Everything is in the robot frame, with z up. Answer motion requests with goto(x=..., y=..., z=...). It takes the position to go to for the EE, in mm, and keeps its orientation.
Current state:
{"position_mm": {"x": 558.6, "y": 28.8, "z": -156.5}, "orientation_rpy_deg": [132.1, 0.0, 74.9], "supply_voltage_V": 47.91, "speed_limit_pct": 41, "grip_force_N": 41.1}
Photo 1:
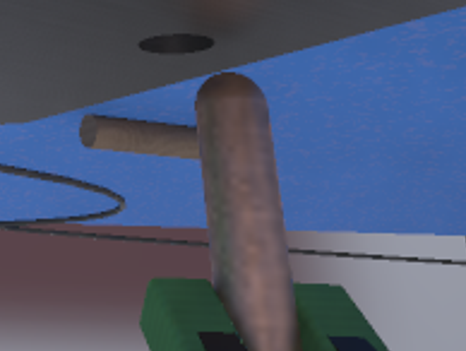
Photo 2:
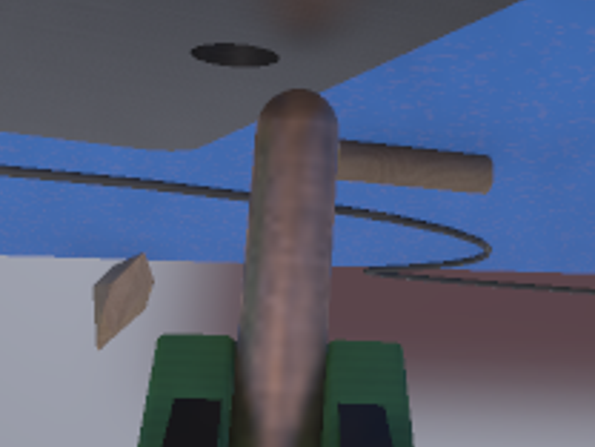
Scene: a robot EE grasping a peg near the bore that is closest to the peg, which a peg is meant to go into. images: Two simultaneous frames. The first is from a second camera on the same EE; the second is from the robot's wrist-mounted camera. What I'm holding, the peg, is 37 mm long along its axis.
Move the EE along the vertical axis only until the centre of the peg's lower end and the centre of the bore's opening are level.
goto(x=558.6, y=28.8, z=-159.5)
